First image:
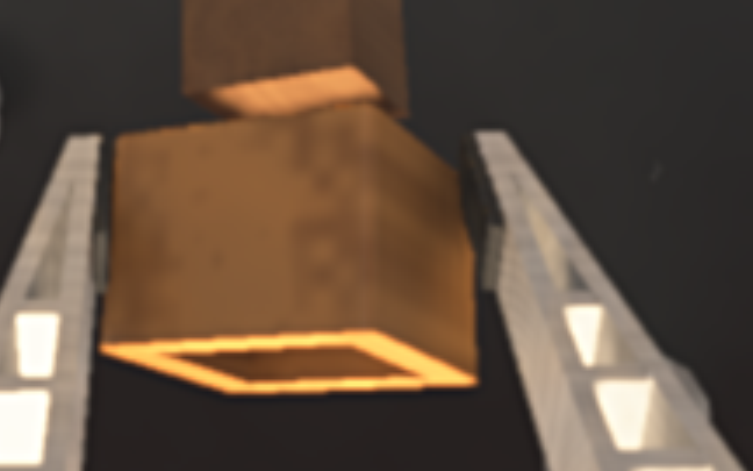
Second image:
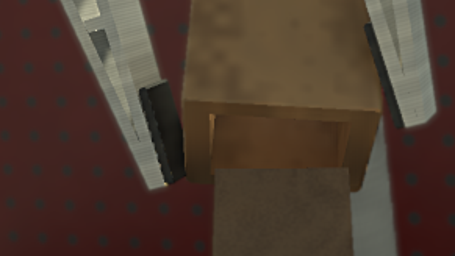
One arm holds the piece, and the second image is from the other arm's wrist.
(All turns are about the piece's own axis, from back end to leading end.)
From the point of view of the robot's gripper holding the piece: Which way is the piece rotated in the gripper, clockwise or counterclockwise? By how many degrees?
counterclockwise, 29 degrees
